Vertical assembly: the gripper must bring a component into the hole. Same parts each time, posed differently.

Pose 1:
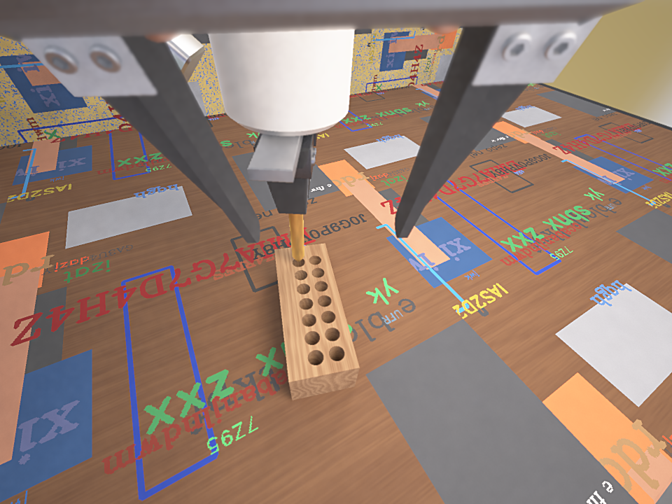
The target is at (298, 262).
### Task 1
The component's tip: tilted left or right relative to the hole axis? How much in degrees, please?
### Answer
0 degrees

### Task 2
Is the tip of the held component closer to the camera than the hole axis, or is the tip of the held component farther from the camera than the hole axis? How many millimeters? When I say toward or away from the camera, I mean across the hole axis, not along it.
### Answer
0 mm
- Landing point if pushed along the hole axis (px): (298, 262)

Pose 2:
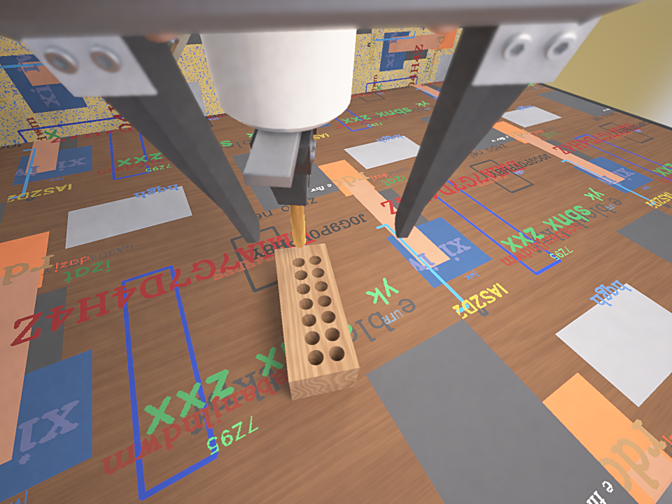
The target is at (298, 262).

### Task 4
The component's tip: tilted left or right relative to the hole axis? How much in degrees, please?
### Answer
Right, 1 degree

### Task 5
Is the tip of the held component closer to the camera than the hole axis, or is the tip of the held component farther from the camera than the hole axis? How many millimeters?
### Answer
Farther, 7 mm
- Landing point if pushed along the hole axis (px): (300, 256)

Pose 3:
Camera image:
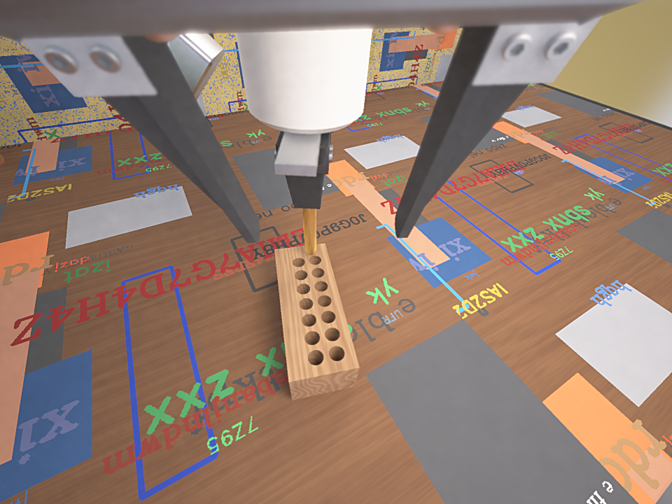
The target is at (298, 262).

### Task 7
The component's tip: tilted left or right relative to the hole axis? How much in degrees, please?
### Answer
0 degrees

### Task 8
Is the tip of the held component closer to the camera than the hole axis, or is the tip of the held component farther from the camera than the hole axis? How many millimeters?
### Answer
Farther, 9 mm
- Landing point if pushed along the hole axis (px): (310, 253)

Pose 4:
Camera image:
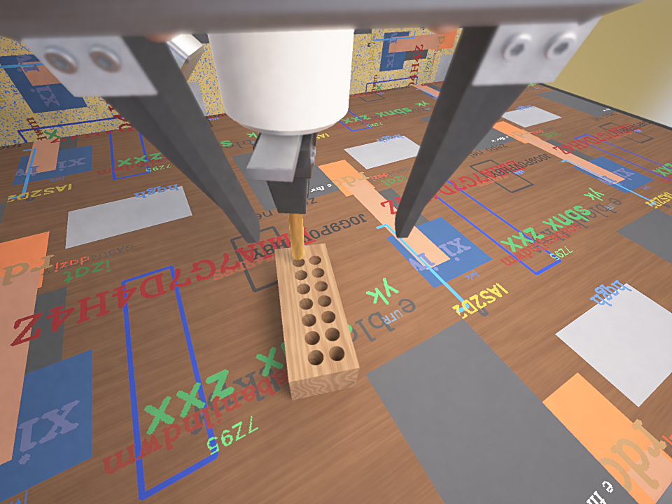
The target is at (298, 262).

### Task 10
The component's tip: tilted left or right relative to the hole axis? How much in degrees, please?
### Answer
0 degrees

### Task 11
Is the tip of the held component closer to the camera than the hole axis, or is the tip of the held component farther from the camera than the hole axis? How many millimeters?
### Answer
0 mm
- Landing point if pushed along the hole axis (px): (298, 262)

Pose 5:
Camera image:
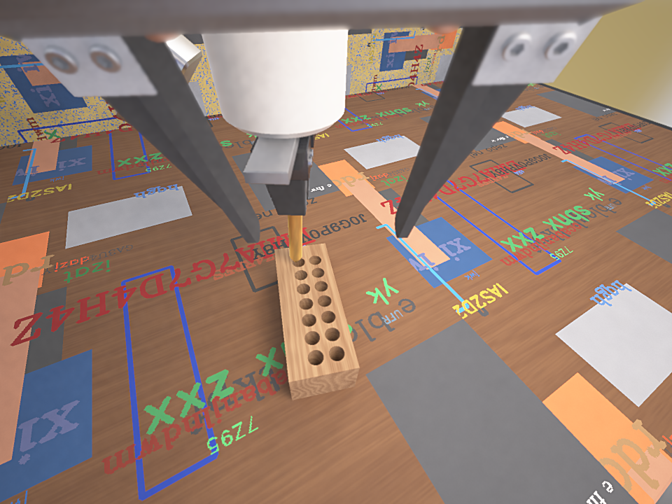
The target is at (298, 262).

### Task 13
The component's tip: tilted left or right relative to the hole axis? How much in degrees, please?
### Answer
Left, 2 degrees

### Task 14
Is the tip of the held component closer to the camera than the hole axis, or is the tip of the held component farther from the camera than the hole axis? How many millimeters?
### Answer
0 mm
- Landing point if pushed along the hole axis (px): (296, 262)
